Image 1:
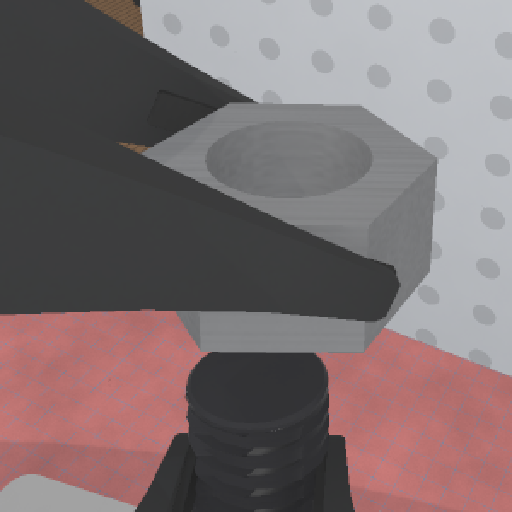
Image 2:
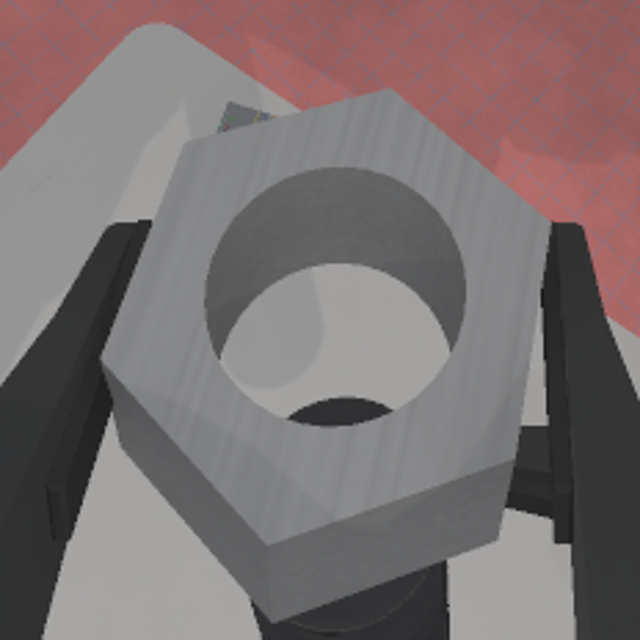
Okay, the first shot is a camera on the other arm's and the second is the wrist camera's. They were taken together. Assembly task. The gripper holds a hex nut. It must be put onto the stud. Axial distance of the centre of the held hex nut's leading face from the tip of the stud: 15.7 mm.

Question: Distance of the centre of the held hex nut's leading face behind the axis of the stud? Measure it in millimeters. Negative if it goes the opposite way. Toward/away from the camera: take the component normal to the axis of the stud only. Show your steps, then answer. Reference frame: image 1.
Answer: Image 1: leading end at [289, 271], stud at [257, 376]
Image 2: leading end at [335, 379], stud at [339, 504]
Let g be the gap along the axis, d the offset away from image 1's camera, and s the offset to the right in image 1
s ≈ 4.5 mm
In image 1 it looks 12.6 mm out along the axis: 0.8 g + 0.6 d - 0.01 s = 12.6
In image 2 it looks 1.3 mm across the axis (right is positive): -0.94 d + 0.35 s = 1.3
Solving: g = 15.6 mm, d = 0.3 mm
So: 0.3

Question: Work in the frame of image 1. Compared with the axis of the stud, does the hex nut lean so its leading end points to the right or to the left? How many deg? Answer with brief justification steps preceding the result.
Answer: Leading end at [289, 271]
10 mm back along its center line: [289, 205]
If it were straight, that would be at [288, 202]
The difference has a component of 0.8 px to the right
At about 7.85 px/mm, that's 0.8 / 7.85 = 0.1 mm
Its back end leans asin(0.1 / 10) = 1° that way, so its leading end points to the left
So: Left, 1°

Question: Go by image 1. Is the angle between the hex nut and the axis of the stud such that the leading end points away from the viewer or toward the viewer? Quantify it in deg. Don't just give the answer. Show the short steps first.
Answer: If it were straight, the hex nut would be seen about 59° from end-on
It's seen about 55° from end-on
Its back end leans 59 - 55 = 4° toward the viewer, so its leading end points away from the viewer
So: Away, 4°
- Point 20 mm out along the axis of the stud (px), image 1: [254, 245]
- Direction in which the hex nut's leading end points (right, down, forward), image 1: [-0.03, 0.94, 0.35]
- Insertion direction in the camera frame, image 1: [-0.01, 0.96, 0.29]
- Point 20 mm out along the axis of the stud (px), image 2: [325, 414]
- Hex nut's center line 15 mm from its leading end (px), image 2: [336, 299]
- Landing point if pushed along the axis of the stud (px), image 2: [345, 451]
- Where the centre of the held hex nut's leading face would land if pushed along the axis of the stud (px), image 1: [290, 373]
